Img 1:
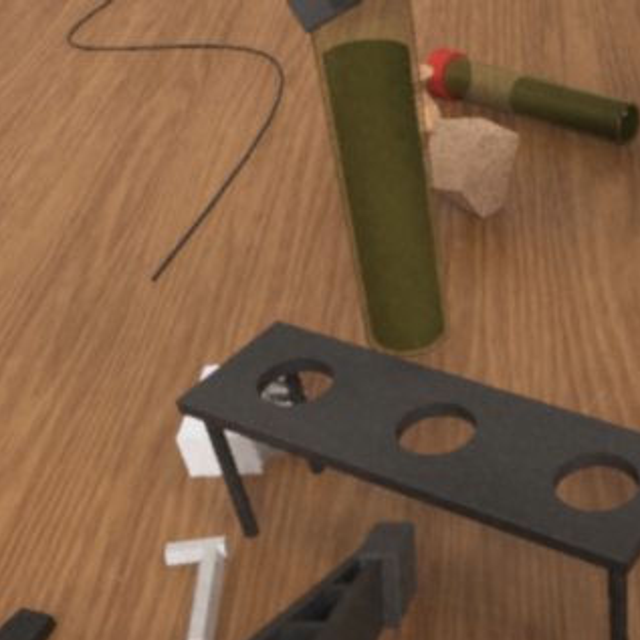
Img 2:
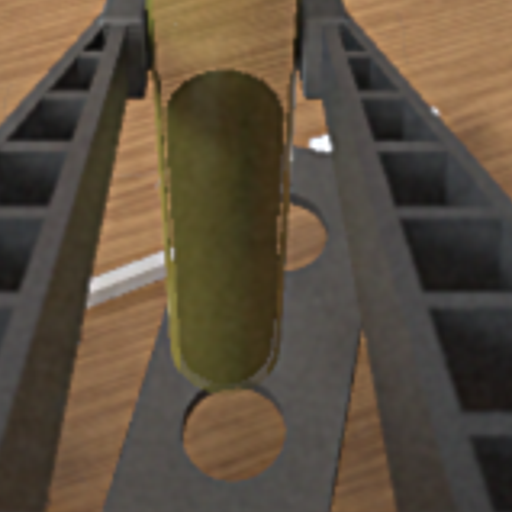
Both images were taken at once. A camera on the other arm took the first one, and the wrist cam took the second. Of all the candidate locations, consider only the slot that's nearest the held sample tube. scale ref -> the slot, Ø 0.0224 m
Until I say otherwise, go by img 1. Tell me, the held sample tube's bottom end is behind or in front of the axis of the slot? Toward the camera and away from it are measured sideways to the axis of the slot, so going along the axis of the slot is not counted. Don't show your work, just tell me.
behind
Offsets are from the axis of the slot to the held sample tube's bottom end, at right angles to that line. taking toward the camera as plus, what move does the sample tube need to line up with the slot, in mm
+1 mm
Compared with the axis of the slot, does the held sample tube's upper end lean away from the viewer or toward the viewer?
away
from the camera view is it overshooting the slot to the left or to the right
to the left
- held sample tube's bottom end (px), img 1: x=409, y=336
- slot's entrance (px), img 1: x=436, y=427
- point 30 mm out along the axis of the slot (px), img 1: x=420, y=337
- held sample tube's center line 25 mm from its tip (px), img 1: x=395, y=247
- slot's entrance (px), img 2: x=233, y=427
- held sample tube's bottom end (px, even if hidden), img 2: x=225, y=343
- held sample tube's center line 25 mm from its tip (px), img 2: x=225, y=274
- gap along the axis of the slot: 30 mm
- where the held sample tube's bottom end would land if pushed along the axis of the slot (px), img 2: x=233, y=413
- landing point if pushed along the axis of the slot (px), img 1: x=425, y=426
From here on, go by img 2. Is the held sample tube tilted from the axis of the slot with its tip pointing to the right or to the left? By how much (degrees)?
3° left
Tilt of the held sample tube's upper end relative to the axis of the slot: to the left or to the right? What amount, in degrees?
3° right
